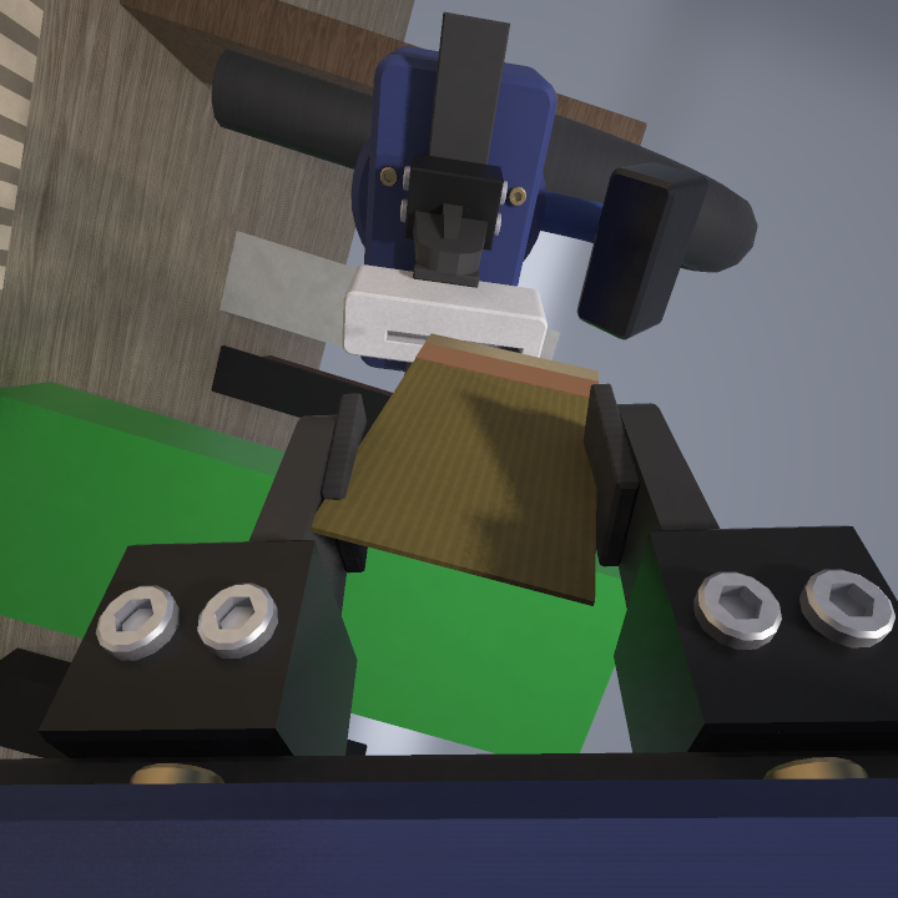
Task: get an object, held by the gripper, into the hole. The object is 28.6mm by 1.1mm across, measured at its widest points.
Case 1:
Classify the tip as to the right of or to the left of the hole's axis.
right
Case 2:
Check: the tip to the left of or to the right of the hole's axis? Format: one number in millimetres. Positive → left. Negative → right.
-11
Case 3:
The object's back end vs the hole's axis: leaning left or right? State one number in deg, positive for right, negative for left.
-11
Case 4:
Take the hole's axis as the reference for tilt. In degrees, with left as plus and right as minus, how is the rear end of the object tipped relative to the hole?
+11°
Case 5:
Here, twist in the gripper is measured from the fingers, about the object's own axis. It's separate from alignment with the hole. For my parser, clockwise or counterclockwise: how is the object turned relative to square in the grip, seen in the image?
clockwise
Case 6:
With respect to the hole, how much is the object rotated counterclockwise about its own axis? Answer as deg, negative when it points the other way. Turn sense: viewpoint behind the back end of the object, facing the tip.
0
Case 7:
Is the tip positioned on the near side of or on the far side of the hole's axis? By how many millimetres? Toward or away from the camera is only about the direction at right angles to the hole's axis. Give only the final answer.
12 mm to the near side
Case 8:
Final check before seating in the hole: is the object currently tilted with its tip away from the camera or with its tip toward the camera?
It is tilted with its tip 5° away from the camera.
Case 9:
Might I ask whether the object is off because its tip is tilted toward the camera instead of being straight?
No
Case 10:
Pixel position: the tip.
(512, 354)
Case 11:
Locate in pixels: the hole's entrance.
(454, 345)
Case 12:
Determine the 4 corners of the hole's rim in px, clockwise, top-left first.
(386, 331), (522, 349), (520, 358), (385, 340)
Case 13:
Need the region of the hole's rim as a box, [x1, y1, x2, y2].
[385, 331, 522, 358]
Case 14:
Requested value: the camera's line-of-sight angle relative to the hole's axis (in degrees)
27
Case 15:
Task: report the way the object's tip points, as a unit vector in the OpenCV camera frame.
[0.21, -0.53, 0.82]
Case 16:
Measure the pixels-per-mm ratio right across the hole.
4.6
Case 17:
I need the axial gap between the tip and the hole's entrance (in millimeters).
28
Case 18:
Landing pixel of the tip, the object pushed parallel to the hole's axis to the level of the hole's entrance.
(503, 289)
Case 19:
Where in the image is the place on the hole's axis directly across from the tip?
(452, 417)
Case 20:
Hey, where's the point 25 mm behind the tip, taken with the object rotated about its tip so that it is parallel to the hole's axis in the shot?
(525, 443)
